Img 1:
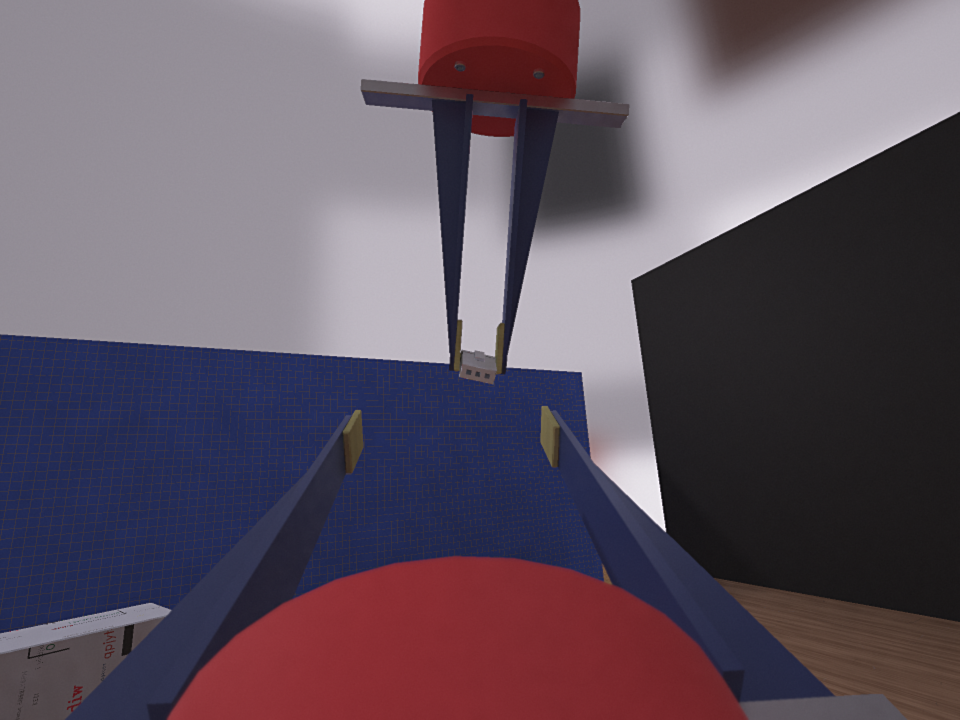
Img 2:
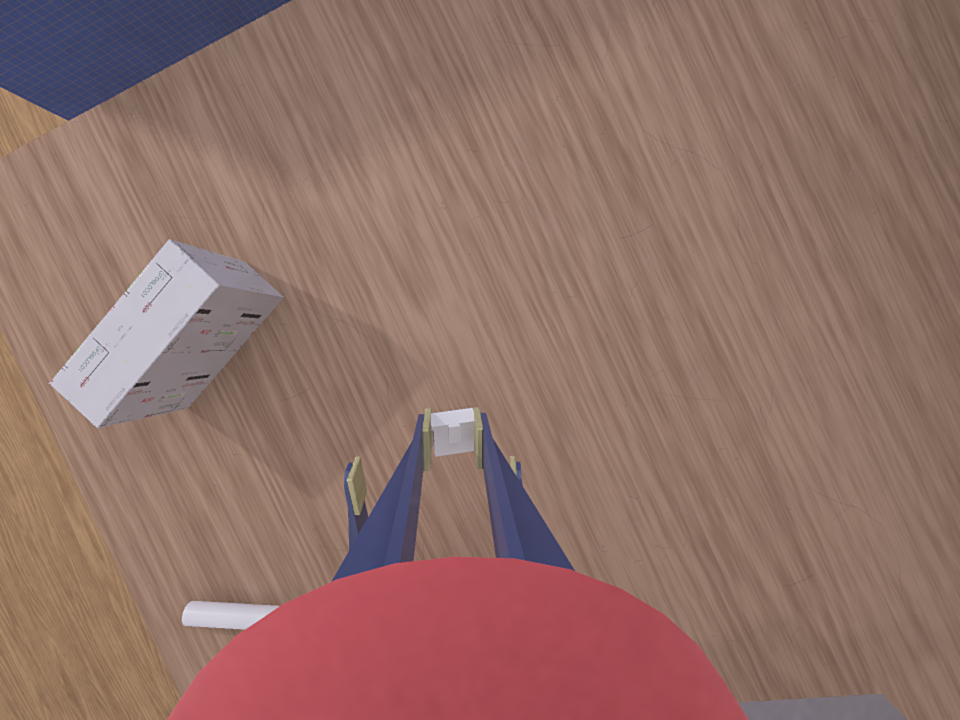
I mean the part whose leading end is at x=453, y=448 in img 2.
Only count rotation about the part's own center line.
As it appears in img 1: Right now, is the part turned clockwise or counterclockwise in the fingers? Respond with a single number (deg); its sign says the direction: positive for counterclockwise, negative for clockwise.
-9
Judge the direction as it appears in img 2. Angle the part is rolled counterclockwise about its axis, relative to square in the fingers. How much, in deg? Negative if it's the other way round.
9
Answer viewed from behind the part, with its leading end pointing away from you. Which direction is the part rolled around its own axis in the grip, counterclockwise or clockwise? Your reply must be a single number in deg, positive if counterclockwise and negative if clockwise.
9
